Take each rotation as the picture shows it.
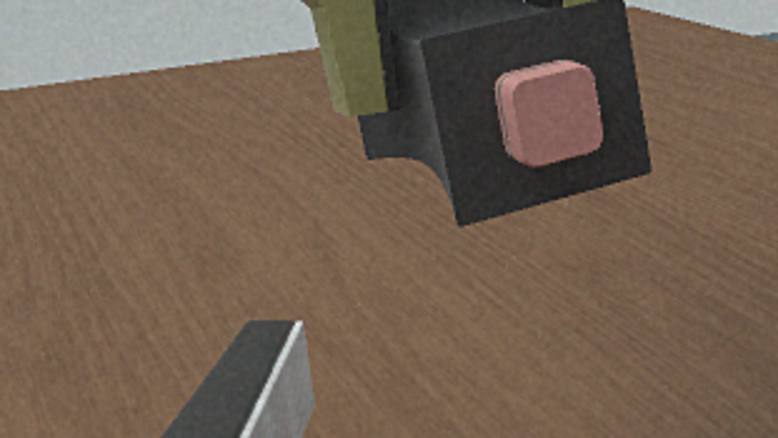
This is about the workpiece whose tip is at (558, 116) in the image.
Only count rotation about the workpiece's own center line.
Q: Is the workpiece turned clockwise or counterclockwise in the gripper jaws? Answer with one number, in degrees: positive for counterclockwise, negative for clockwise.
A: 5
